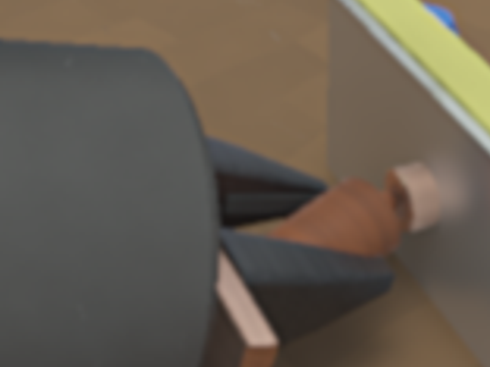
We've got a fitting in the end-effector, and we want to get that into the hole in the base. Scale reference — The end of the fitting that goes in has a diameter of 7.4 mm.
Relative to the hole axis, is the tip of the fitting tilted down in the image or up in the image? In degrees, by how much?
19° up
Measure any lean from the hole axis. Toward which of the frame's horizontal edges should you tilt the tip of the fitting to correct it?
Toward the bottom edge
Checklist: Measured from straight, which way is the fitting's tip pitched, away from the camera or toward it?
The tip is pitched 10° away from the camera.
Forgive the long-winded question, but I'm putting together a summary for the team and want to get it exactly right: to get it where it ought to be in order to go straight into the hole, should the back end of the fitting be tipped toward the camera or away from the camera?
Away
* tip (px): [388, 200]
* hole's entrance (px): [397, 201]
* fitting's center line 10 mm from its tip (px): [358, 222]
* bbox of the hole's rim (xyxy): [389, 183, 405, 219]
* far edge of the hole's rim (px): [390, 203]
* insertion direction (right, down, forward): [0.90, -0.26, 0.35]
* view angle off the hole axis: 67°
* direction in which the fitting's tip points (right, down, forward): [0.70, -0.55, 0.45]
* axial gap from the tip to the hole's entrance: 1 mm
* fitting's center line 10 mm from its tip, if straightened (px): [350, 210]
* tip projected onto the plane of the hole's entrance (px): [394, 198]
